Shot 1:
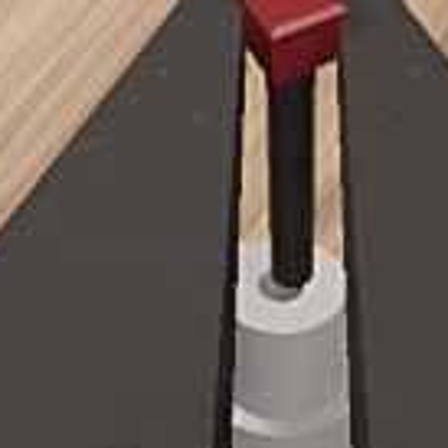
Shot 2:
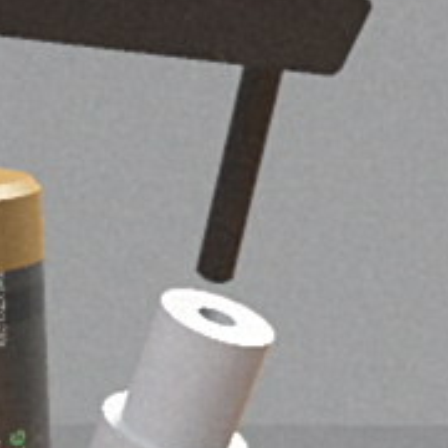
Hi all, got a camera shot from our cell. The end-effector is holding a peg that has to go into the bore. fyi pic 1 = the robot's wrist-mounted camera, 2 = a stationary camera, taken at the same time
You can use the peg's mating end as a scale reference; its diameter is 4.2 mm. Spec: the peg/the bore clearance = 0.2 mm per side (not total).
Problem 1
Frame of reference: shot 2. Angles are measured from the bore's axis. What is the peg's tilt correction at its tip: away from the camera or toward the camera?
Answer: The tip needs 5° toward the camera.
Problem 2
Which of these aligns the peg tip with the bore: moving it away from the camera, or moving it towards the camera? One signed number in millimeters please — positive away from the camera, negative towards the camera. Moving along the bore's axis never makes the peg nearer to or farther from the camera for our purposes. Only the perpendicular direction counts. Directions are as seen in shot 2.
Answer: 3
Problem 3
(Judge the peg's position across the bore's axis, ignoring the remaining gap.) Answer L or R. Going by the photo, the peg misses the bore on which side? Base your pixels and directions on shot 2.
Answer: L
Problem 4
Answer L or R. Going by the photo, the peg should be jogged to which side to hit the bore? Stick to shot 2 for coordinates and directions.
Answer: R
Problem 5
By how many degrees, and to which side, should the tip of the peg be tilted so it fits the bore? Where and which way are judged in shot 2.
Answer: 6° to the left
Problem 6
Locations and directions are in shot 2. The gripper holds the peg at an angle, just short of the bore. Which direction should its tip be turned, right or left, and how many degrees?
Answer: Left, 6 degrees
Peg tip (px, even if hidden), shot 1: [292, 273]
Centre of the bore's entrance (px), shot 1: [281, 284]
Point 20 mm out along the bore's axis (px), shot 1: [280, 137]
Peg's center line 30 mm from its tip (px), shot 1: [290, 63]
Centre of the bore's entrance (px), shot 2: [217, 316]
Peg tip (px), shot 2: [213, 277]
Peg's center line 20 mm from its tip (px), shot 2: [255, 102]
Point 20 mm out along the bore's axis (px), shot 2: [280, 149]
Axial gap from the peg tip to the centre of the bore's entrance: 5 mm
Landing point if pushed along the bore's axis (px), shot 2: [198, 318]
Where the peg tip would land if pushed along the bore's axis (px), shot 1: [292, 308]
